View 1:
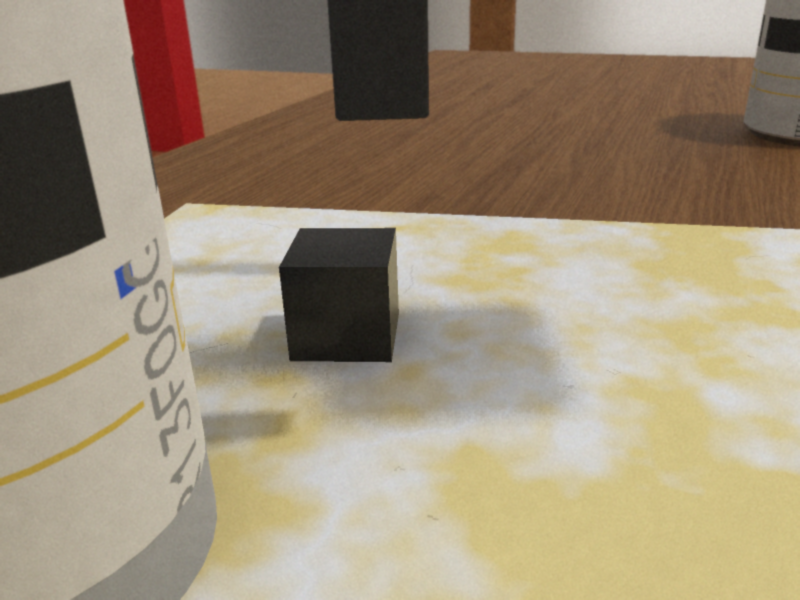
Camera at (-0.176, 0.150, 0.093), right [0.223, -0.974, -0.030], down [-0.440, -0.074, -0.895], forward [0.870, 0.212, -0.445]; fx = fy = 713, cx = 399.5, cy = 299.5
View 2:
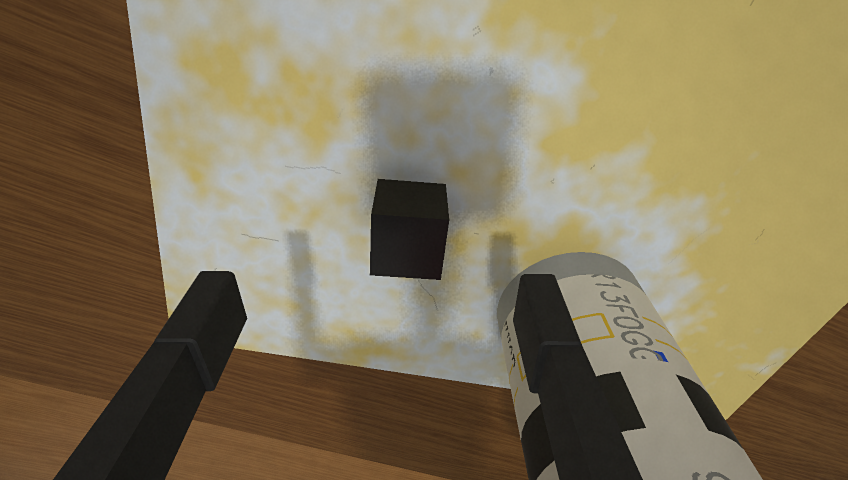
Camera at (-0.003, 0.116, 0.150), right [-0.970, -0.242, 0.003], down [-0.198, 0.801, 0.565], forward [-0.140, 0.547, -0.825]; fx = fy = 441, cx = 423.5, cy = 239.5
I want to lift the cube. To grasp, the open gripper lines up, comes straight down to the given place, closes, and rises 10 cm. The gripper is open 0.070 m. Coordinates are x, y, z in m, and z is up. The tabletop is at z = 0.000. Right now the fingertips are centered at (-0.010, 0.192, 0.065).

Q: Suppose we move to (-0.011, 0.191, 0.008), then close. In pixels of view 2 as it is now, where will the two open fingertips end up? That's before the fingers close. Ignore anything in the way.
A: (297, 188) and (491, 190)

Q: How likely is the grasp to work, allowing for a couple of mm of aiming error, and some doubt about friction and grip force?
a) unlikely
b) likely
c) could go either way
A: b

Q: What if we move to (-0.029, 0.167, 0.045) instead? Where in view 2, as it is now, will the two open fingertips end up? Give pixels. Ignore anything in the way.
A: (341, 190) and (603, 193)

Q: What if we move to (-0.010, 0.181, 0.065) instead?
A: (242, 260) and (533, 263)
